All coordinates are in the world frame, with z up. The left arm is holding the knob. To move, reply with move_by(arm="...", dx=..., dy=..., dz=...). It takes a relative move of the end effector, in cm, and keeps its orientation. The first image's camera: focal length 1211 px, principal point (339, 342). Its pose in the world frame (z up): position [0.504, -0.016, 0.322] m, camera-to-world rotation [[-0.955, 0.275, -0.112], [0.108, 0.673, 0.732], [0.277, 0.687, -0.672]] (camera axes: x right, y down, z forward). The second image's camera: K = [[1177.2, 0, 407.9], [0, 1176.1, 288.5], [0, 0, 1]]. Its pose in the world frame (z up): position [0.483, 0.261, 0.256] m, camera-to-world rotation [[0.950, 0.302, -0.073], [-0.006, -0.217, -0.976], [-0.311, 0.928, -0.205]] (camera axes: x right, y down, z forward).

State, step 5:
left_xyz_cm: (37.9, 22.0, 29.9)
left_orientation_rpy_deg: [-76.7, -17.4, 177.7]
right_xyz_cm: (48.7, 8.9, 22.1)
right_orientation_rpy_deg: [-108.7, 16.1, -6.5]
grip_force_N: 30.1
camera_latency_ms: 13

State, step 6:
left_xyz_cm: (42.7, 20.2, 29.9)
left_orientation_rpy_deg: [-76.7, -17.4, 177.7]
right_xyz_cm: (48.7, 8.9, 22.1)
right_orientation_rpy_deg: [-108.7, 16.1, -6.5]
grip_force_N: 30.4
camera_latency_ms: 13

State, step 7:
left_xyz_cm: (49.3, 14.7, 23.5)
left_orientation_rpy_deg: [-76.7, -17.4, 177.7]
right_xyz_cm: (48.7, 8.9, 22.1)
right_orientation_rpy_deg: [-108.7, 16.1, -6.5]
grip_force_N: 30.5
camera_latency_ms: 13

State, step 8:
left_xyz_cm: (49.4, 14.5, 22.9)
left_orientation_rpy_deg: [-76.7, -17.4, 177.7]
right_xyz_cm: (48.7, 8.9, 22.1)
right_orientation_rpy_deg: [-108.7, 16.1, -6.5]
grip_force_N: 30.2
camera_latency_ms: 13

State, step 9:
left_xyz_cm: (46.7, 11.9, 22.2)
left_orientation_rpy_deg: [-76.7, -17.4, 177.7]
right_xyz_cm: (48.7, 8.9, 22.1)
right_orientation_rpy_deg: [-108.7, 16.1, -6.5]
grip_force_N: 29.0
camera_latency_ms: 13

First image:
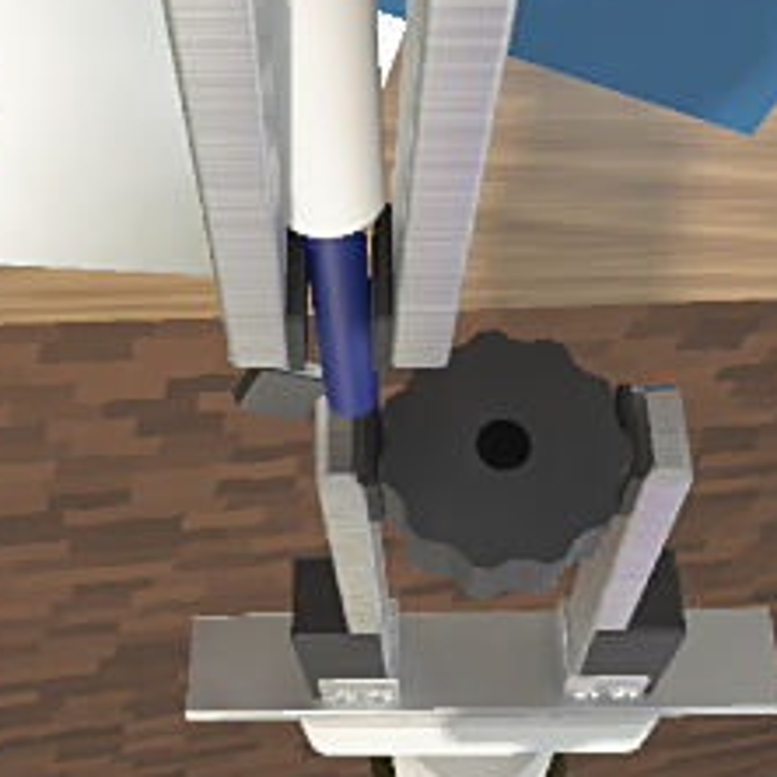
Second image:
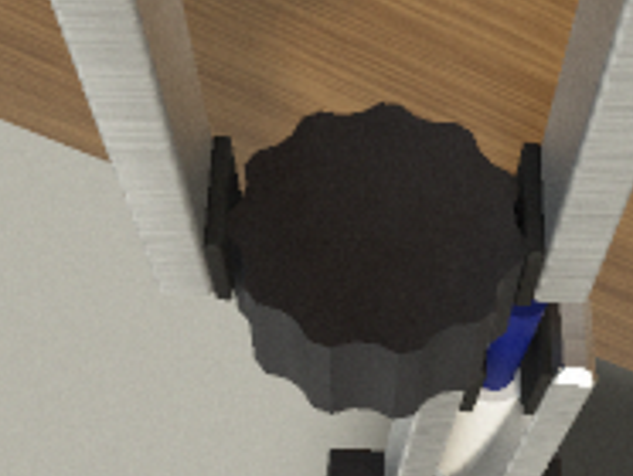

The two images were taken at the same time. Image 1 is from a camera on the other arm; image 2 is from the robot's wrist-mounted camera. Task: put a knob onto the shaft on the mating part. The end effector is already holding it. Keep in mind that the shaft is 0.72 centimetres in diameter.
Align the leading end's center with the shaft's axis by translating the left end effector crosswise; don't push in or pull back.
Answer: move_by(arm="left", dx=1.8, dy=-0.1, dz=-0.9)
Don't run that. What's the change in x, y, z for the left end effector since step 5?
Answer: (8.8, -10.1, -7.7)
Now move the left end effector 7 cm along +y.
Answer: move_by(arm="left", dx=0.0, dy=7.0, dz=0.0)
